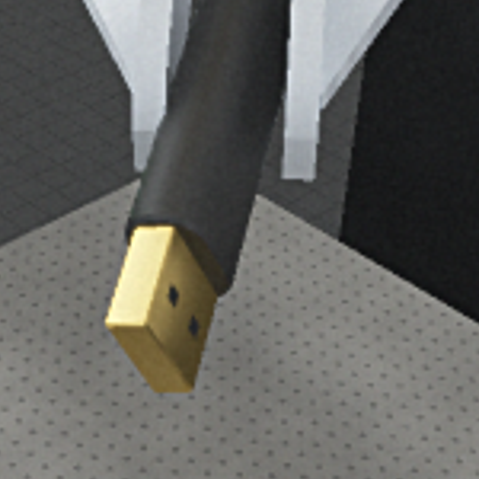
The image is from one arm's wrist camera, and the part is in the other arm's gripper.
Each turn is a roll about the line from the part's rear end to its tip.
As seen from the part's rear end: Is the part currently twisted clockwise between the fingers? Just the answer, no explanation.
yes
